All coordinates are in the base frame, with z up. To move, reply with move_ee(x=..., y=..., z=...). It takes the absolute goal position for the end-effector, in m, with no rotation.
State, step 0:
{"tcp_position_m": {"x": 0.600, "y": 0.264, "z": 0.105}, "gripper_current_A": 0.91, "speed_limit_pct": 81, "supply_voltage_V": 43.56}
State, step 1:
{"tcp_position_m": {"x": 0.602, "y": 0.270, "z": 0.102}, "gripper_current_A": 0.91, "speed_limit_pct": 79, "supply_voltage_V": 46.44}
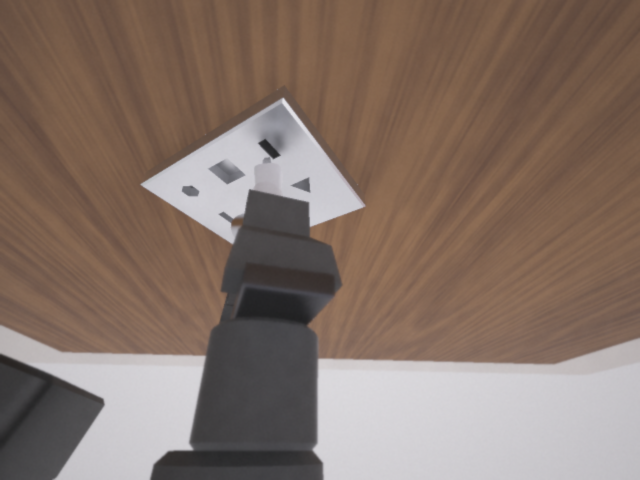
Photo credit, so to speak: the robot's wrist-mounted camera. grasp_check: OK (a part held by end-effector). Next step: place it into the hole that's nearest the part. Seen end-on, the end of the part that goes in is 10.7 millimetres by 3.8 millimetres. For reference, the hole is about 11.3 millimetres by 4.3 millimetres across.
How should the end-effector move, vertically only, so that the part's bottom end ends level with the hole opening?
move_ee(x=0.602, y=0.270, z=0.098)
